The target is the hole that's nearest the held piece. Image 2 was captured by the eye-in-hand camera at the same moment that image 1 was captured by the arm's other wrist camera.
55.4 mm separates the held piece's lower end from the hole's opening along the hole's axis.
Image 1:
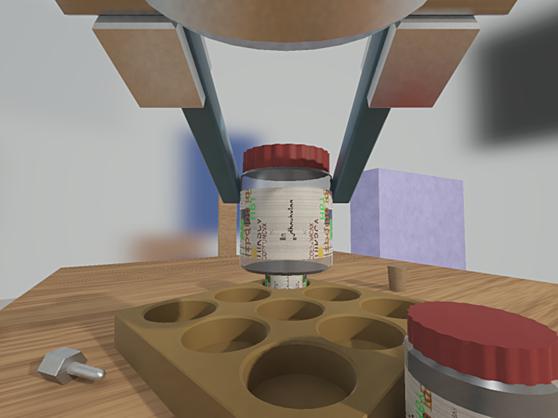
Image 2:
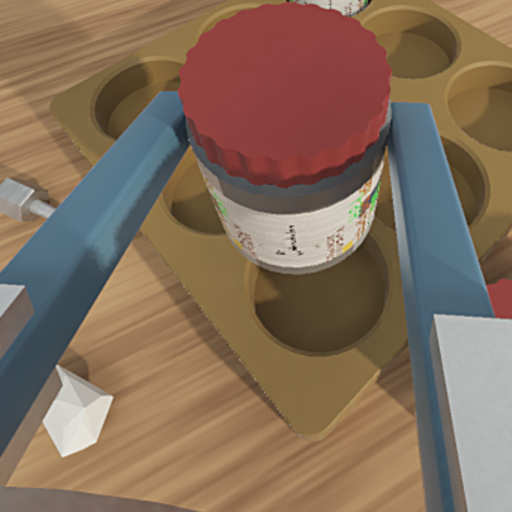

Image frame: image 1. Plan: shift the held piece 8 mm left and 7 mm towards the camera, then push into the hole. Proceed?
No. That move goes the wrong way. Move the held piece 8 mm right and 7 mm towards the camera. Then slide it straight in.
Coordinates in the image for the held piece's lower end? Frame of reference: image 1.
[286, 266]
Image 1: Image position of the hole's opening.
[299, 366]
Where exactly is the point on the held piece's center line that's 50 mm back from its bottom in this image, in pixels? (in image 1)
[286, 185]
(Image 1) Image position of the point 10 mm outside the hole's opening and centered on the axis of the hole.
[298, 348]
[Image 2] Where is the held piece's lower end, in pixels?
[298, 200]
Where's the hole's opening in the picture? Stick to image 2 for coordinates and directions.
[318, 275]
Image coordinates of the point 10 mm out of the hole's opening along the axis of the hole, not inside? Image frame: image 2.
[318, 267]
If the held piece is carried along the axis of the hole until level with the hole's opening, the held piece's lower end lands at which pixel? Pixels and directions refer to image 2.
[303, 258]
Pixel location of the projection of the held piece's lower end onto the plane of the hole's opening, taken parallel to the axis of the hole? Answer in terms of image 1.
[286, 359]
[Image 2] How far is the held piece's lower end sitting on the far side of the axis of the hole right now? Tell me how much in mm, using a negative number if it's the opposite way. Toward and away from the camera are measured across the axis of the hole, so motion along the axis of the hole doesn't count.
8
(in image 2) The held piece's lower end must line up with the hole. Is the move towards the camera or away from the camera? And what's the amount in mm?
towards, 8 mm
